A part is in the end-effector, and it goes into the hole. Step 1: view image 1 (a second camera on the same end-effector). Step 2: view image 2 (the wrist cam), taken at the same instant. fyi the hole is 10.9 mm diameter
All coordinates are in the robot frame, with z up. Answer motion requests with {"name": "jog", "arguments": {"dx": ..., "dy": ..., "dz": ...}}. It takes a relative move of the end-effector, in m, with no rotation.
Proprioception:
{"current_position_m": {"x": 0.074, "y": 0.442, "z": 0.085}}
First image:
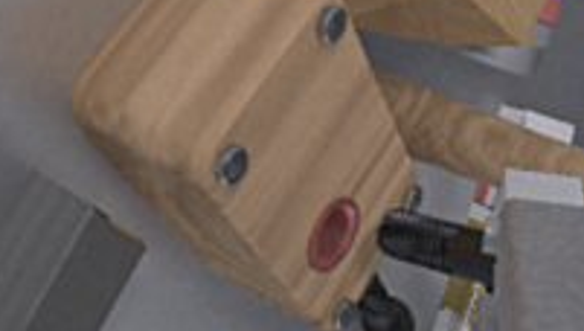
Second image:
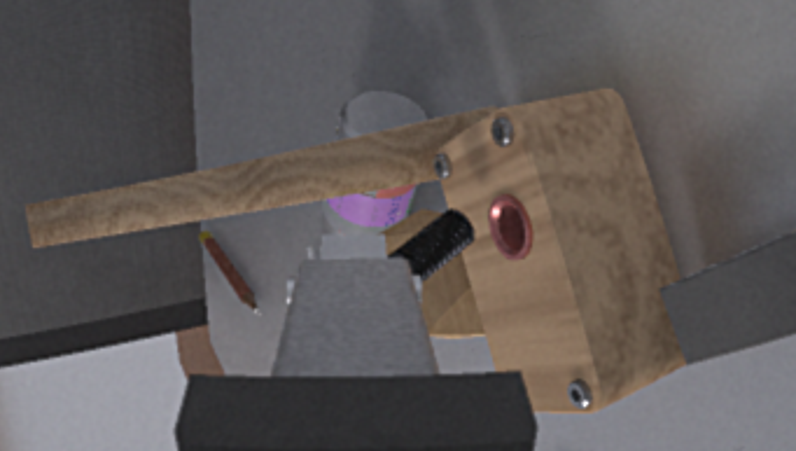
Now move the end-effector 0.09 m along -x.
{"name": "jog", "arguments": {"dx": -0.090, "dy": 0.000, "dz": 0.000}}
